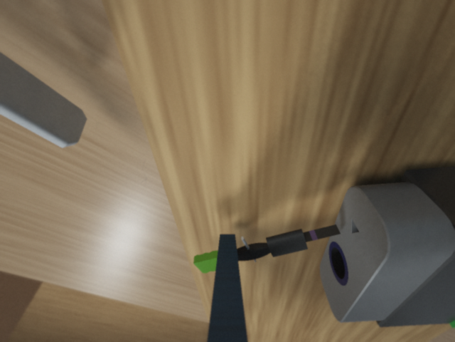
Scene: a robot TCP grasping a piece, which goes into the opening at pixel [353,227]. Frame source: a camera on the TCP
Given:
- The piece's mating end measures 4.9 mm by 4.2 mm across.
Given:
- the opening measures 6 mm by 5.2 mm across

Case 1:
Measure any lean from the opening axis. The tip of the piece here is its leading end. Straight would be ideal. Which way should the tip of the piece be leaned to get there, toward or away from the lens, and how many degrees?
Away from the lens, 13°
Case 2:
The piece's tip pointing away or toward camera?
toward
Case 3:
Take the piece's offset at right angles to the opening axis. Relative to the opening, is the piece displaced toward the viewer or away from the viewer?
Away from the viewer
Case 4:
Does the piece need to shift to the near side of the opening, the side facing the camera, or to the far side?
near
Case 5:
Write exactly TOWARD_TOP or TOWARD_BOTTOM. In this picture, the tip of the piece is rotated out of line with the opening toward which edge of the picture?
TOWARD_TOP
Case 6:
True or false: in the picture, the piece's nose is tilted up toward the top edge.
True
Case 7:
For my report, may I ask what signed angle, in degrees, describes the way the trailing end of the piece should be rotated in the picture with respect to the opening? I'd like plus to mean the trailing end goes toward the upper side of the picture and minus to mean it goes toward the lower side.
+10°
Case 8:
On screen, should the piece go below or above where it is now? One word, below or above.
above
